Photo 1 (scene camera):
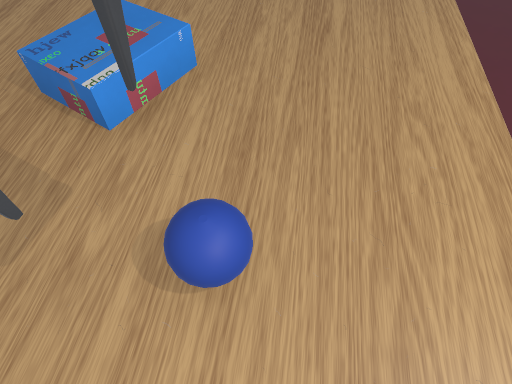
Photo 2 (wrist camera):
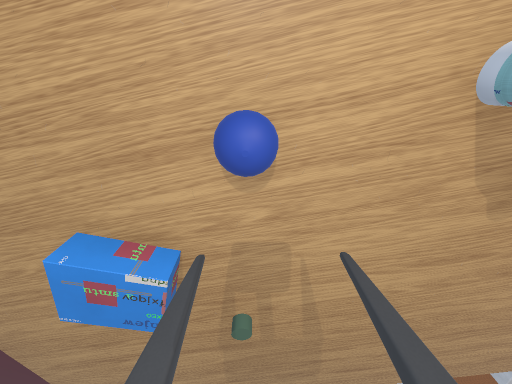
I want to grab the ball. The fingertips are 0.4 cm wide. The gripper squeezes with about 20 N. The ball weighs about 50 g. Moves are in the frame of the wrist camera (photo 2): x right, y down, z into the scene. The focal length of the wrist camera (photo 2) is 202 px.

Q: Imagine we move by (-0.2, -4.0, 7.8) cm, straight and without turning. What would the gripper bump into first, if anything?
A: Nothing

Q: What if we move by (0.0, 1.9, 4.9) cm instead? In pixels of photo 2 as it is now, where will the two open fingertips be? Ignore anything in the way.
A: (220, 260) and (314, 258)

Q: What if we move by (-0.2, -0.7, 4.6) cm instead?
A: (217, 228) and (312, 227)

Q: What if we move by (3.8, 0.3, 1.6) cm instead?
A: (272, 252) and (390, 250)

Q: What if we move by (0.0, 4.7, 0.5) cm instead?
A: (206, 337) and (336, 334)
